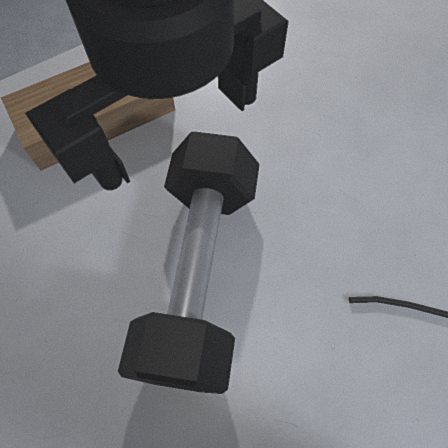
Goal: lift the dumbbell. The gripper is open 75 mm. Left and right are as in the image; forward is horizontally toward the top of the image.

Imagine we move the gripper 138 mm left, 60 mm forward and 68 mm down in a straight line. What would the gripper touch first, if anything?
Nothing
